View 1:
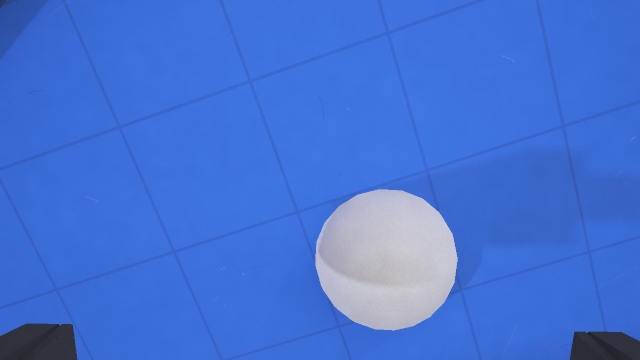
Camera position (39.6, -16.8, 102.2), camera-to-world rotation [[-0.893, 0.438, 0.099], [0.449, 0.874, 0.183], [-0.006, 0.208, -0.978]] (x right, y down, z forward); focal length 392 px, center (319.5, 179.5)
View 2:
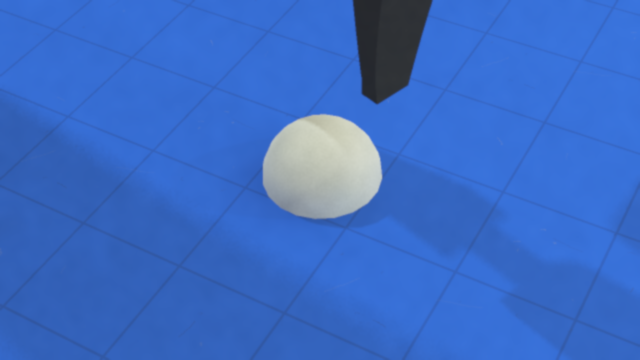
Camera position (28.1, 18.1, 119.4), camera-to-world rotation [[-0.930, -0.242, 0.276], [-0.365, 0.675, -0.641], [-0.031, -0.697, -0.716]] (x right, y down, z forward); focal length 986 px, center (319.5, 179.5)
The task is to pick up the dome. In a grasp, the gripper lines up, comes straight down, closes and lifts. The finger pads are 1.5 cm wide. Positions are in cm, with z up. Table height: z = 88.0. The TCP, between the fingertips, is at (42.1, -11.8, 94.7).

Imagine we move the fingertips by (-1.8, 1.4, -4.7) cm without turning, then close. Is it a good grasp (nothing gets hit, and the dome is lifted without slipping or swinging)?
No.

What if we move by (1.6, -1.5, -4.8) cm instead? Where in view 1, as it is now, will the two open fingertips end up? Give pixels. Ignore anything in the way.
(99, 246) and (417, 250)

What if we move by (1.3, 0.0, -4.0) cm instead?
(121, 289) and (452, 294)
